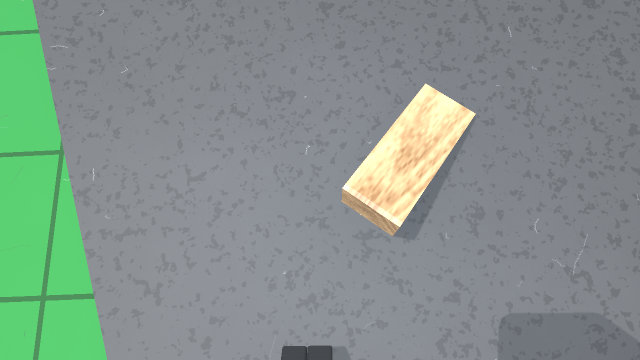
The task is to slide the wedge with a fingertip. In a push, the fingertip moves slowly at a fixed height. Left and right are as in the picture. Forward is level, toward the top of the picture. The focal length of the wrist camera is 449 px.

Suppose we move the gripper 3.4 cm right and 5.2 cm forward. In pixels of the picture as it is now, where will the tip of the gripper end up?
(401, 200)

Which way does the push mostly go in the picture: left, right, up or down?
up

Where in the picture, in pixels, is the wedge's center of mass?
(401, 167)

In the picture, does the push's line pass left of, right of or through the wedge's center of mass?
Right of it

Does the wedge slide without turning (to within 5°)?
No

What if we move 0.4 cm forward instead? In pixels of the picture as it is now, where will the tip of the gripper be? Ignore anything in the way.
(307, 340)
